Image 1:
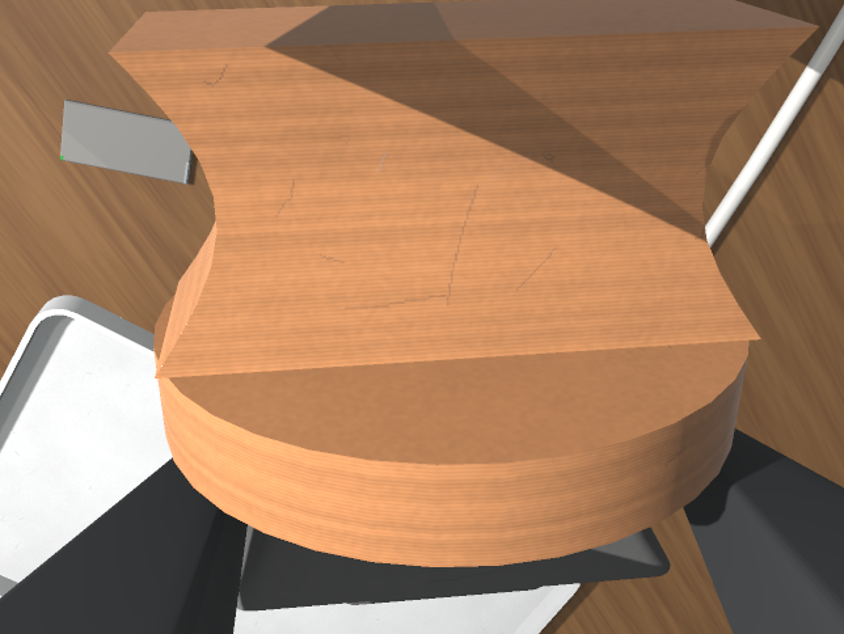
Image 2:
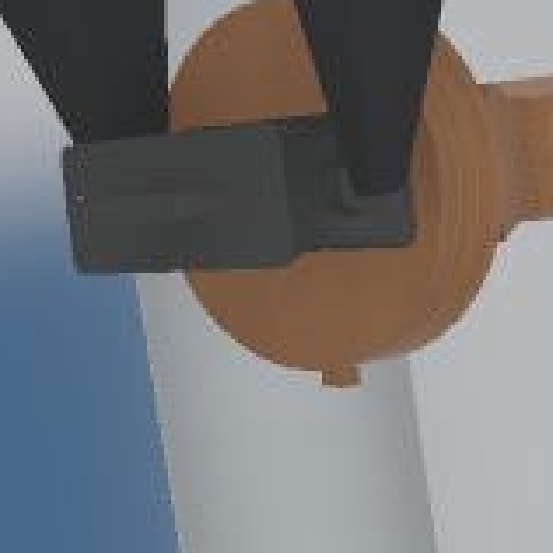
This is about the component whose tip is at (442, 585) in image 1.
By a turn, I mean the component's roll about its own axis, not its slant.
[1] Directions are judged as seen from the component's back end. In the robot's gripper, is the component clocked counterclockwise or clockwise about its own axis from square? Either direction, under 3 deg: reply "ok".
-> counterclockwise
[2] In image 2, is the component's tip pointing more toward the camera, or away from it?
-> toward
